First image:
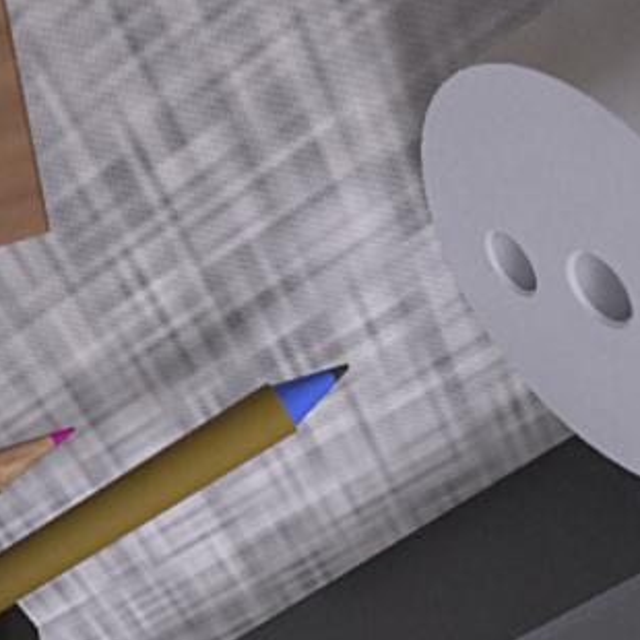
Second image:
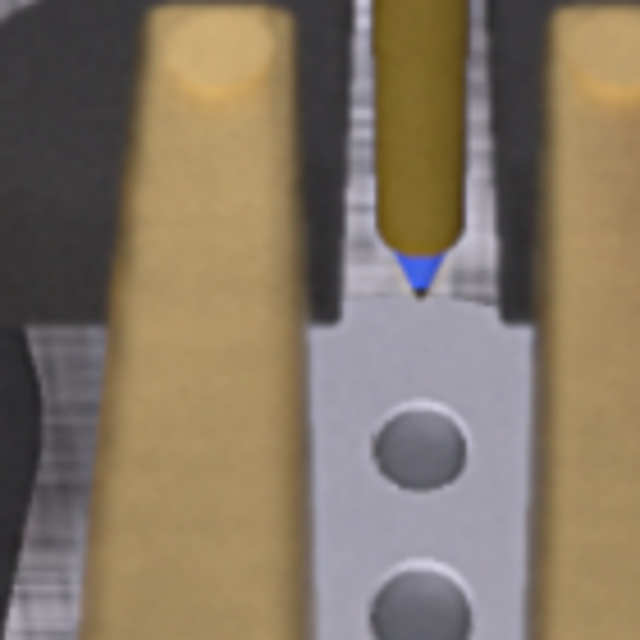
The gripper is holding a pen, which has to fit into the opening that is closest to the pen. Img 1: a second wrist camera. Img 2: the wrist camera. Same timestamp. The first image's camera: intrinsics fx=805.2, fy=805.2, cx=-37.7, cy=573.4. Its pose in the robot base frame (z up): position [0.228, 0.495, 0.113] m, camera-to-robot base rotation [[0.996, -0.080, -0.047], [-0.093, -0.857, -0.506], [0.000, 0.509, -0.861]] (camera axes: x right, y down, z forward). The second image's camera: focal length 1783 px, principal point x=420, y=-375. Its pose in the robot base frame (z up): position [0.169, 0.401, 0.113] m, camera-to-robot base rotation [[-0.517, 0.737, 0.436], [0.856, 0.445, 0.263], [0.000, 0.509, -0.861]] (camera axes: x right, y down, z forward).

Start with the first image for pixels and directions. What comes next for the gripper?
It's lined up and straight, so slide it straight in.
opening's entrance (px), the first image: x=510, y=263
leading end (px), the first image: x=348, y=365
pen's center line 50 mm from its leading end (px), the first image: x=9, y=576
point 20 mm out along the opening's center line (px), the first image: x=344, y=367
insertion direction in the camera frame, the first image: [0.80, -0.51, -0.30]
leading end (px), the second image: x=420, y=296
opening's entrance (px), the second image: x=420, y=445
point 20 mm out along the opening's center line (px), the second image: x=420, y=290
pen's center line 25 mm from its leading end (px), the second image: x=420, y=69
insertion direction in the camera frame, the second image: [0.00, 0.86, 0.51]
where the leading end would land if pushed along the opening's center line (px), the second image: x=420, y=447
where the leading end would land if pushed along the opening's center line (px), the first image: x=511, y=264
